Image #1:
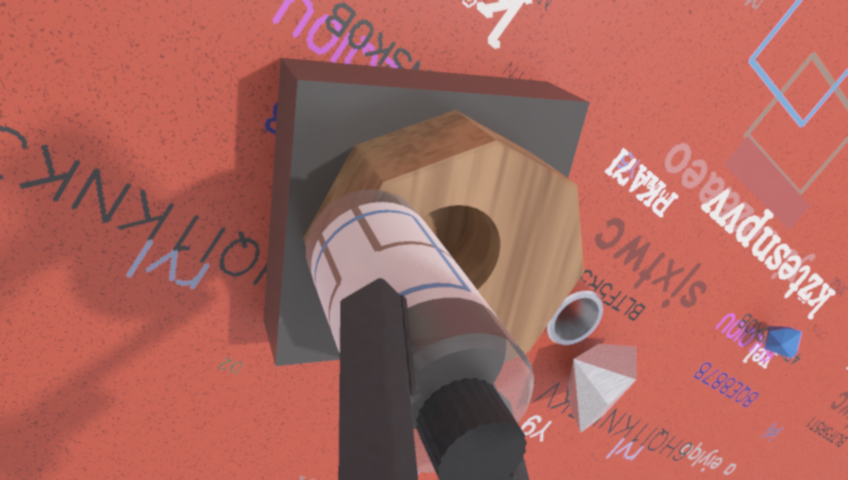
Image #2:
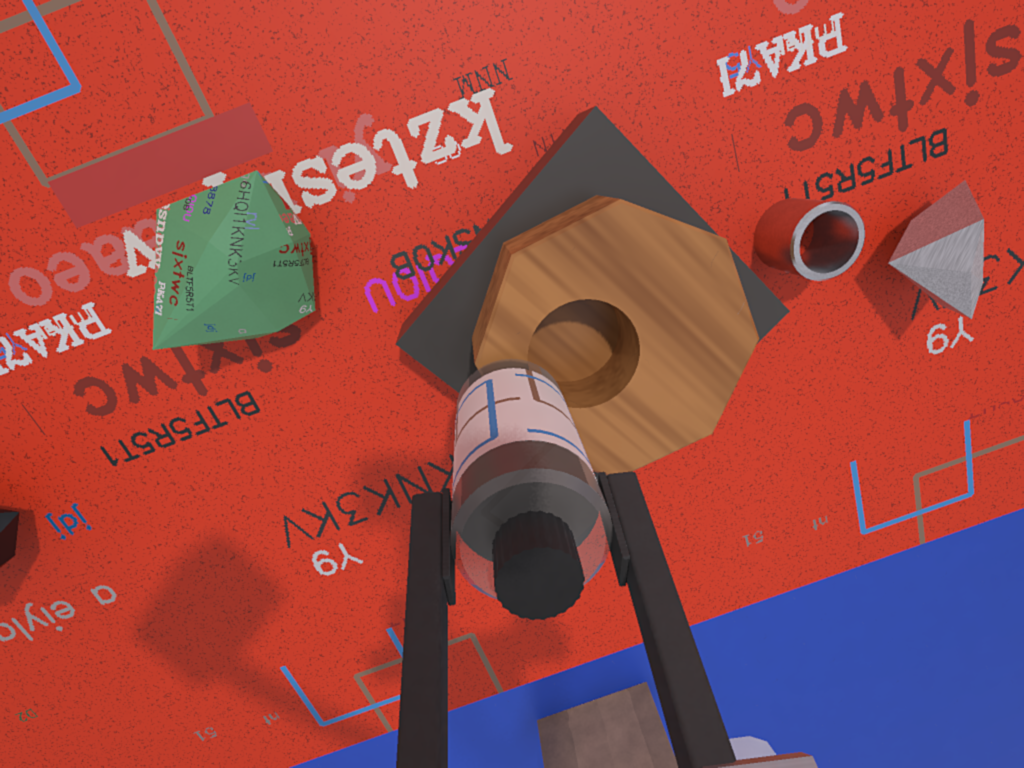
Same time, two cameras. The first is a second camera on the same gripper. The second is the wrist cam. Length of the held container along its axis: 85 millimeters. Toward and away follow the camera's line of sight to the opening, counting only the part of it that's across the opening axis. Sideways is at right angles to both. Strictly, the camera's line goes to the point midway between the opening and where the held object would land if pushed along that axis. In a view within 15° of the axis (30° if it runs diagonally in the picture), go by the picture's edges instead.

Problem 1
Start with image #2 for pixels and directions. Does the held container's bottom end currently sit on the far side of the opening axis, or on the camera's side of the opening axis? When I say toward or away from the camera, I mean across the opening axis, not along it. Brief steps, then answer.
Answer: Image #2: leading end at [509, 407], opening at [584, 355]
Image #1: leading end at [364, 241], opening at [447, 258]
Let g be the gap along the axis, d the offset away from image #2's camera, and s the offset to the right in image #2
s ≈ -29.1 mm
In image #2 it looks -0.3 mm out along the axis: 0.37 g + 0.91 d + 0.2 s = -0.3
In image #1 it looks -19.1 mm out along the axis: 0.62 g + 0.29 d + 0.73 s = -19.1
Solving: g = 0.8 mm, d = 5.8 mm
So: Far side
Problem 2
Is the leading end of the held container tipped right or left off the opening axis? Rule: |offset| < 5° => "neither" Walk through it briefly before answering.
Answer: Leading end at [509, 407]
50 mm back along its center line: [523, 487]
If it were straight, that would be at [528, 484]
The difference has a component of 6.1 px left
At about 4.0 px/mm, that's 6.1 / 4.0 = 1.5 mm
Its rear end leans asin(1.5 / 50) = 2° that way, so its leading end points right
So: neither
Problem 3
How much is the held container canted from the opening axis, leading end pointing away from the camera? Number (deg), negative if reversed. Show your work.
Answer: If it were straight, the held container would be seen about 23° from end-on
It's seen about 24° from end-on
Its rear end leans 24 - 23 = 1° away from the camera, so its leading end points towards the camera
So: -1
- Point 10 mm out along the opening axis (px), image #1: [460, 274]
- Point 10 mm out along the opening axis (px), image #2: [591, 365]
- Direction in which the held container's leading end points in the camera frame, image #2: [-0.07, -0.37, 0.93]
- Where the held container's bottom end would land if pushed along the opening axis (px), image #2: [509, 406]
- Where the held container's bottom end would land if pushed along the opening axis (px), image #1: [363, 240]
